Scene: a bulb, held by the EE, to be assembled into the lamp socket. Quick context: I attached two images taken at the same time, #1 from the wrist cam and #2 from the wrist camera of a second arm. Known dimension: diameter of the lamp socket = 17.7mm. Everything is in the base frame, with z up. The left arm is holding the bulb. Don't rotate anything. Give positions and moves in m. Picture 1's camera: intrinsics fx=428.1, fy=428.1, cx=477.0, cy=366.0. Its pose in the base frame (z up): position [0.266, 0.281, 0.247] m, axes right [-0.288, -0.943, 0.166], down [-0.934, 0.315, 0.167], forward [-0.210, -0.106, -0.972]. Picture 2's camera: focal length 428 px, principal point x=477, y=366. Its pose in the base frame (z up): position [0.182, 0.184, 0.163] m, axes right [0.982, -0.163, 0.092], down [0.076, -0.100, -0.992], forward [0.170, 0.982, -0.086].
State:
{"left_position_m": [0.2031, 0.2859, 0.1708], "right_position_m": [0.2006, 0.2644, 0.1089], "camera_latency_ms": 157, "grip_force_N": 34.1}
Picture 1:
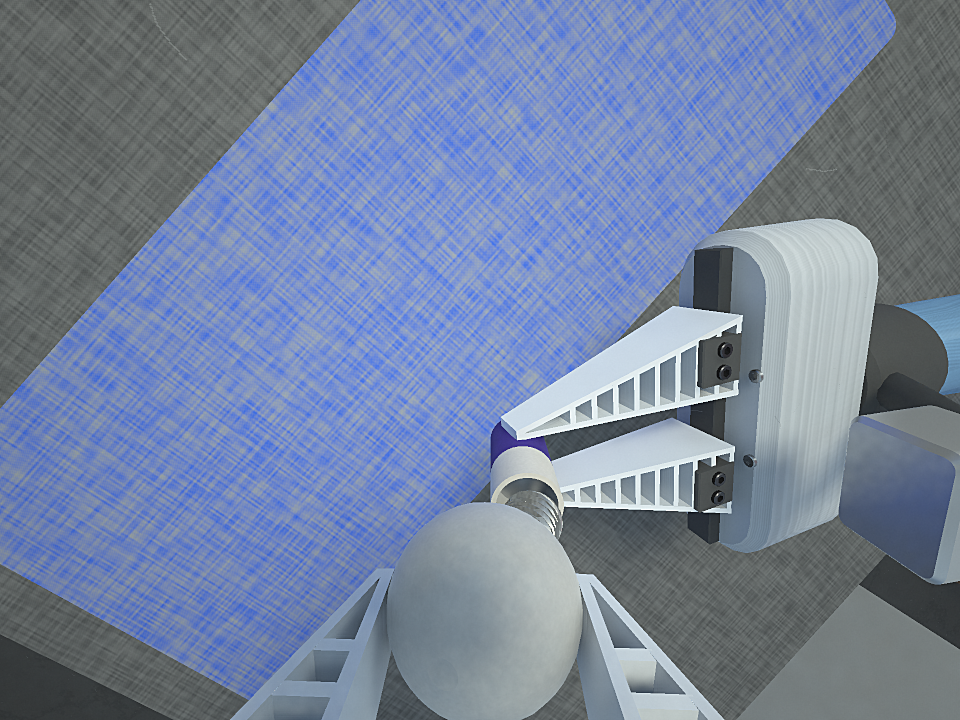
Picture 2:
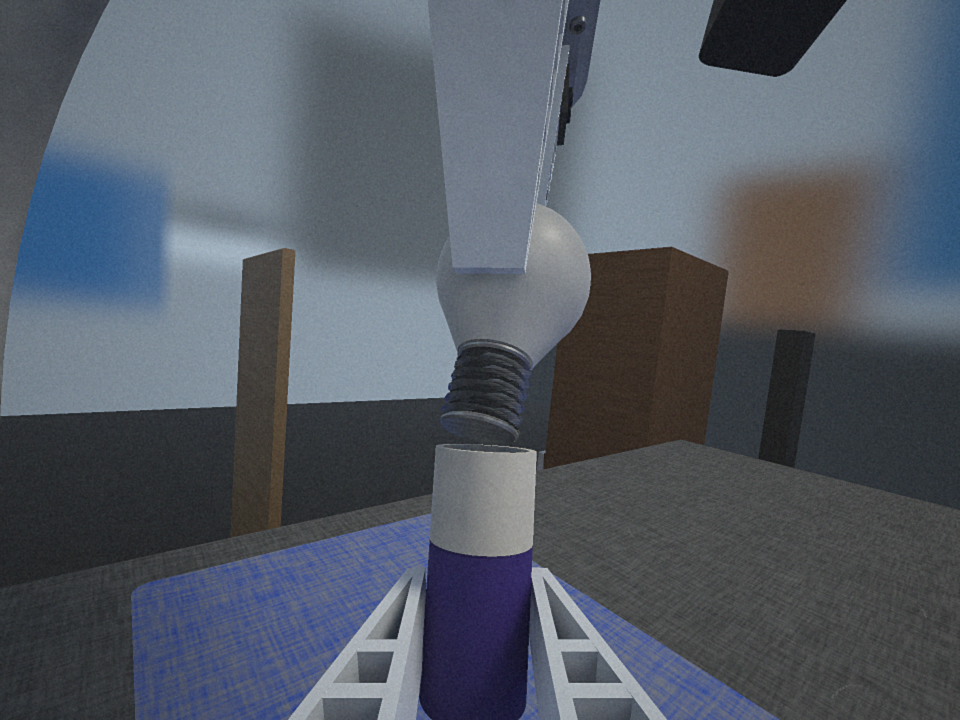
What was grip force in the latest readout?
34.1 N
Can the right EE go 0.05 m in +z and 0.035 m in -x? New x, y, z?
[0.1656, 0.2644, 0.1589]
